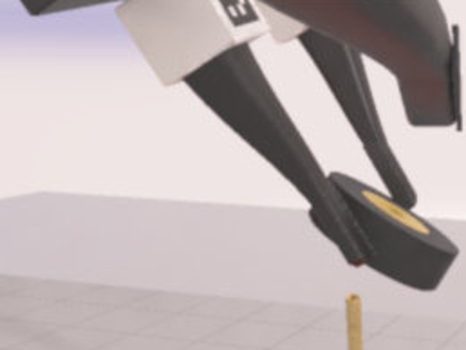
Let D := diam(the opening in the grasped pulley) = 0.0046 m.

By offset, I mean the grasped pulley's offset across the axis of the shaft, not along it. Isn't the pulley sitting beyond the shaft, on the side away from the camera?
No

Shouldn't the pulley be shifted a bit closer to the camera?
No

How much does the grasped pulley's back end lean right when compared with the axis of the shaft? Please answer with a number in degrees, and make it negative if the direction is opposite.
+32

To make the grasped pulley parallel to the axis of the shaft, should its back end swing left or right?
left
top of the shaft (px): (352, 294)
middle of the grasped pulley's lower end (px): (372, 252)
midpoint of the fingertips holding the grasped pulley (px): (389, 232)
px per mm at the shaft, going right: 3.6
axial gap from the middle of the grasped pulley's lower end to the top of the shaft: 13.8 mm
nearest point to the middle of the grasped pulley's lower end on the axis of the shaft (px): (350, 246)
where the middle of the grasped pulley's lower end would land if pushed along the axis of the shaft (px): (374, 301)
